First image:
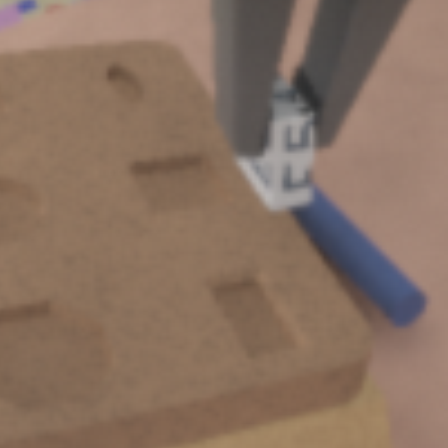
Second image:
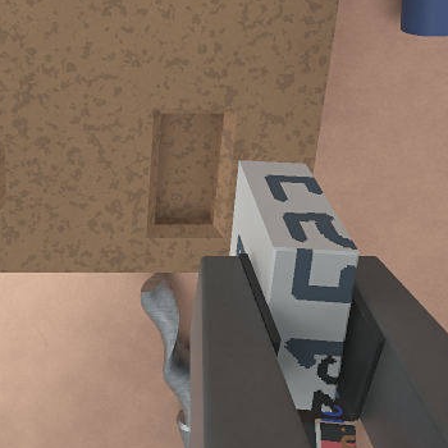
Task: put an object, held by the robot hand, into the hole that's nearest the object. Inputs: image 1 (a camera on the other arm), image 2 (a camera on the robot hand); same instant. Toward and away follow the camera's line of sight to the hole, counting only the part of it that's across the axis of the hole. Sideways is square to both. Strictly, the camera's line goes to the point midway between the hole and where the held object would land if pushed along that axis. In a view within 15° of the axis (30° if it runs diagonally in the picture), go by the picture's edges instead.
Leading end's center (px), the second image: (263, 228)

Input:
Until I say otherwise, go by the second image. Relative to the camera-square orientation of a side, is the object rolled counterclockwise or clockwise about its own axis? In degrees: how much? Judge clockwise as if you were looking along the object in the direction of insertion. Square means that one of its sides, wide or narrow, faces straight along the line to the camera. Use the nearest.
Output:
Clockwise, 23.9 degrees

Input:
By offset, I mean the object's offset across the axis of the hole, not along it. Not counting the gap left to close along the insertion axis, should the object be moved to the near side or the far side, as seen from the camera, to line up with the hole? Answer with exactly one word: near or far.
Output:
far
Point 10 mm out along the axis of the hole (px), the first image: (259, 279)

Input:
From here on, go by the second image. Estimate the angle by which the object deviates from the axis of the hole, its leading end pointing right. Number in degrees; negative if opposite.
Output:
+4.9

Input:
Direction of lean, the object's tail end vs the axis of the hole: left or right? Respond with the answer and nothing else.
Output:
Left
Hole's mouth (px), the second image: (190, 175)
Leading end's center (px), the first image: (271, 179)
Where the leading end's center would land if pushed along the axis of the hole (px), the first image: (255, 285)

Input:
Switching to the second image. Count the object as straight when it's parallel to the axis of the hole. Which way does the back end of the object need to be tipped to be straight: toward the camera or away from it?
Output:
The back end needs to be tipped away from the camera.

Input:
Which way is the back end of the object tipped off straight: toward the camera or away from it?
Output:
The back end is tipped toward the camera.
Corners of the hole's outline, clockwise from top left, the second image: (163, 117), (226, 117), (215, 230), (155, 230)
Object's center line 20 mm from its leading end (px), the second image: (295, 310)

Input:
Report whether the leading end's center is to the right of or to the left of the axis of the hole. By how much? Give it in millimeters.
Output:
Right, 7.4 mm

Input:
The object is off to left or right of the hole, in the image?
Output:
Right
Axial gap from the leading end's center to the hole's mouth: 33.2 mm
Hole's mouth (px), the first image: (254, 310)
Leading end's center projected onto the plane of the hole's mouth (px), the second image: (212, 137)

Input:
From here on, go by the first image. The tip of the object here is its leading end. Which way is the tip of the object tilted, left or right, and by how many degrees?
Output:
Right, 6.7 degrees

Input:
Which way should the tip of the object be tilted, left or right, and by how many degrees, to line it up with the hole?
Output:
Left, 6.7 degrees
